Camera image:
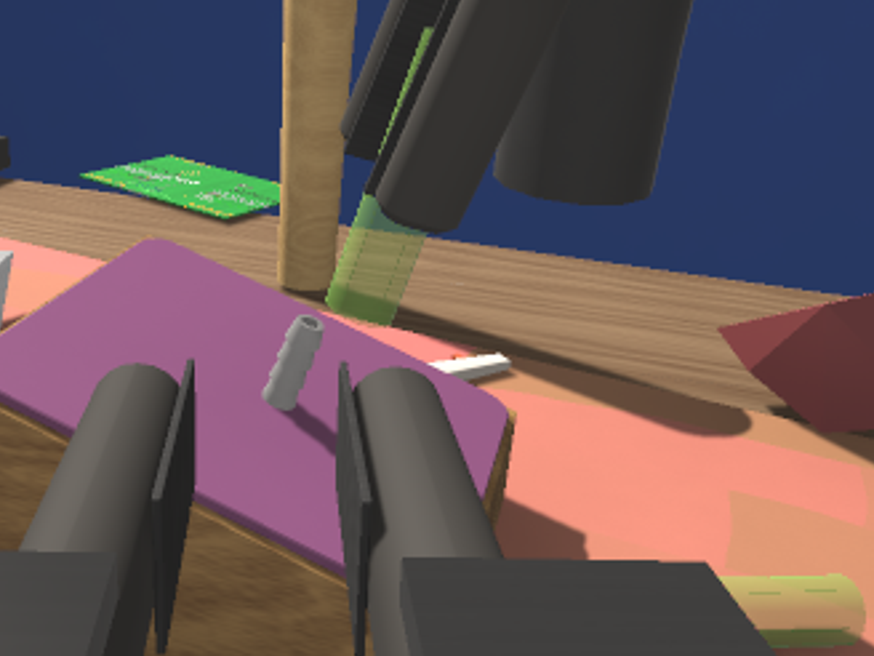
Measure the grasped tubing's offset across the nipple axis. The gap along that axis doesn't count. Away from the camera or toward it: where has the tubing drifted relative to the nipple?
Away from it
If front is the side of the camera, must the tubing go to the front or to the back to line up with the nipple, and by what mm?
To the front, 7.2 mm.
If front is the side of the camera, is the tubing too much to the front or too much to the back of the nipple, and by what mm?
Too much to the back, 7.2 mm.
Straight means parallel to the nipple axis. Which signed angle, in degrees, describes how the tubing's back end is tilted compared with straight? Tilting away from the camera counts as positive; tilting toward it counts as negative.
+5°
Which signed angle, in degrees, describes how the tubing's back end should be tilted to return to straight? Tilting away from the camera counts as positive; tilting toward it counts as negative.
-5°
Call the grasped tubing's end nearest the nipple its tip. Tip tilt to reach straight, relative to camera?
5° away from the camera.
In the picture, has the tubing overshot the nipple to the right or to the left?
It has overshot to the right.
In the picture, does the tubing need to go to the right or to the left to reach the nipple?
It needs to go to the left.
